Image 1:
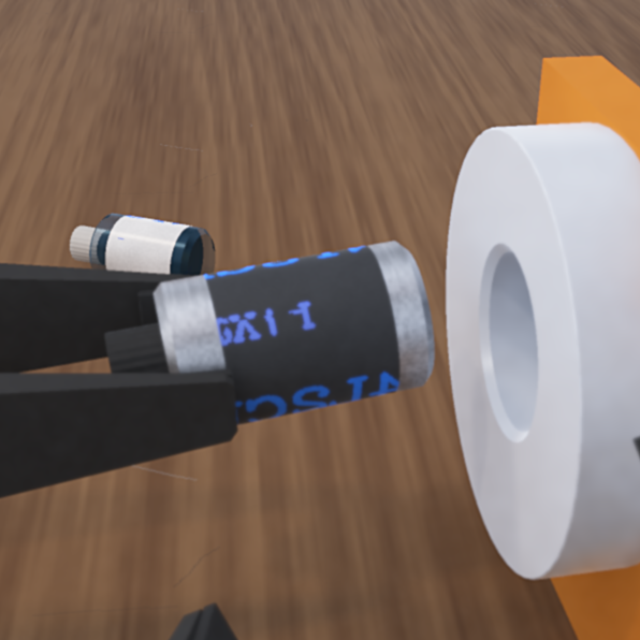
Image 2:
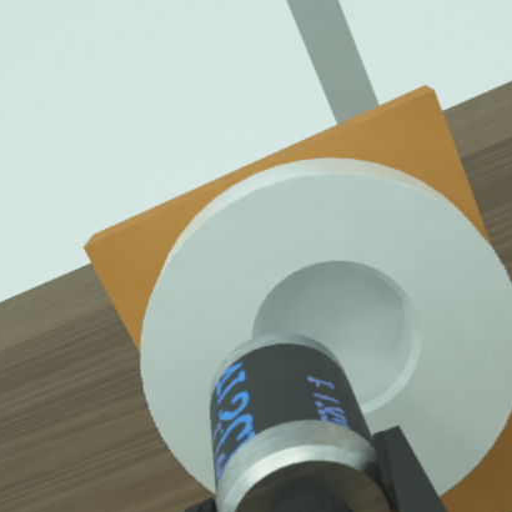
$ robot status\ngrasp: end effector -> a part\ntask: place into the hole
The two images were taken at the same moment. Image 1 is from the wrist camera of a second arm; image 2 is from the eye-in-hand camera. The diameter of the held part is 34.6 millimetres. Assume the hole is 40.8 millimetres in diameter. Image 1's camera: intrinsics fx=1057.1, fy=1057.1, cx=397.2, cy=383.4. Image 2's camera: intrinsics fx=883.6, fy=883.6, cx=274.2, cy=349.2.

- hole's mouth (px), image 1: (506, 343)
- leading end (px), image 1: (414, 312)
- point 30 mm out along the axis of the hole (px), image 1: (374, 354)
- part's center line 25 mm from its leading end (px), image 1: (310, 333)
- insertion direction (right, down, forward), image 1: [0.98, -0.09, 0.18]
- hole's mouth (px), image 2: (336, 342)
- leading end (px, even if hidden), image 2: (278, 393)
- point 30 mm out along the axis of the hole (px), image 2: (344, 389)
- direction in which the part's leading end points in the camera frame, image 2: [-0.10, -0.40, 0.91]
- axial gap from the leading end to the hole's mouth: 17.4 mm
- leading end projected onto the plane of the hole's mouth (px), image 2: (278, 366)
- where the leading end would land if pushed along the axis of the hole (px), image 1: (485, 306)

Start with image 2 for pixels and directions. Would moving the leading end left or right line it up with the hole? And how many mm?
15.9 mm right

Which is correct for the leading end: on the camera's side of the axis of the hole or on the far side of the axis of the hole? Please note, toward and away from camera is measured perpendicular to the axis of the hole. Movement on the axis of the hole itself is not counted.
far side

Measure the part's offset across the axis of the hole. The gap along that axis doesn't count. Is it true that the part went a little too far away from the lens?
Yes

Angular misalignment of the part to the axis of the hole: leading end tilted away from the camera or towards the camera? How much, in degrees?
3° towards

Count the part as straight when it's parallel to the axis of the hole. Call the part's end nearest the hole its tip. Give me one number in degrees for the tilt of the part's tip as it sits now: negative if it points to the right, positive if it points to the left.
+6°

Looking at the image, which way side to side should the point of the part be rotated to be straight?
Right
